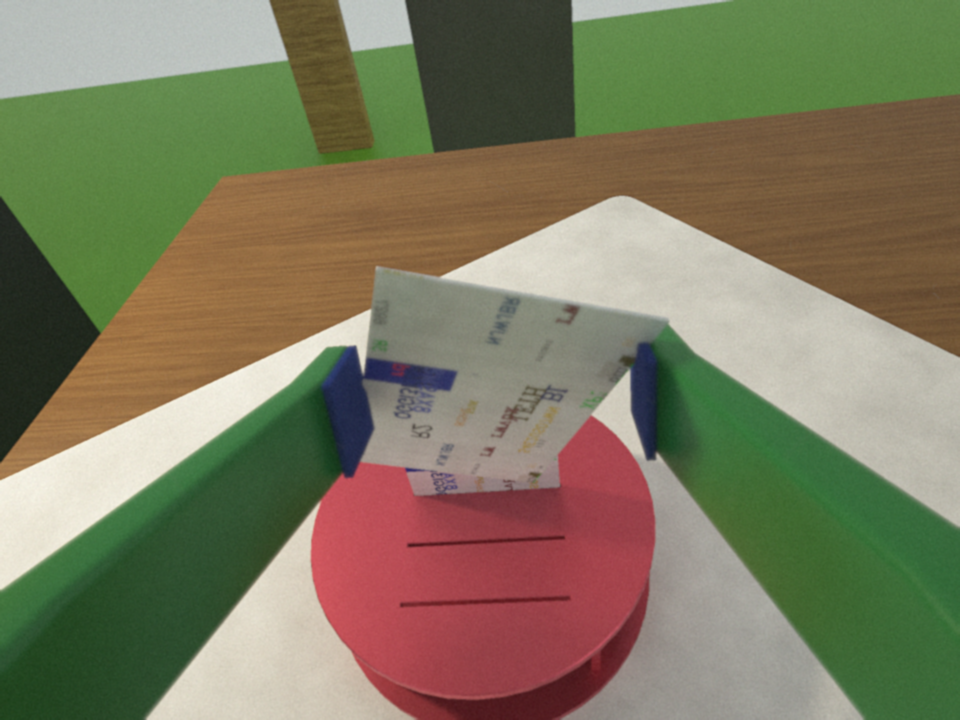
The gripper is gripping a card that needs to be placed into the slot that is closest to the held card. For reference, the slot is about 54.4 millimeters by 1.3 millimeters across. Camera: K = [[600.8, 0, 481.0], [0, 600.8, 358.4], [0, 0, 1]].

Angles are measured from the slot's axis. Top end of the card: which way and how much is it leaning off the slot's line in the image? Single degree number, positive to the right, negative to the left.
16°
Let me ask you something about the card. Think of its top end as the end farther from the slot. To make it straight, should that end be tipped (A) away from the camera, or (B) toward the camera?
A
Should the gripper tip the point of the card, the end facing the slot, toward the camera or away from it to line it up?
Toward the camera
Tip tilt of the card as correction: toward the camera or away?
As correction, the tip should be tilted 20° toward the camera.
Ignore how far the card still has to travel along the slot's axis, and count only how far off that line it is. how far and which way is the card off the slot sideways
6.5 mm left
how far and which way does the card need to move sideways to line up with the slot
6.5 mm right
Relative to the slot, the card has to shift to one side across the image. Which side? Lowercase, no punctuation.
right
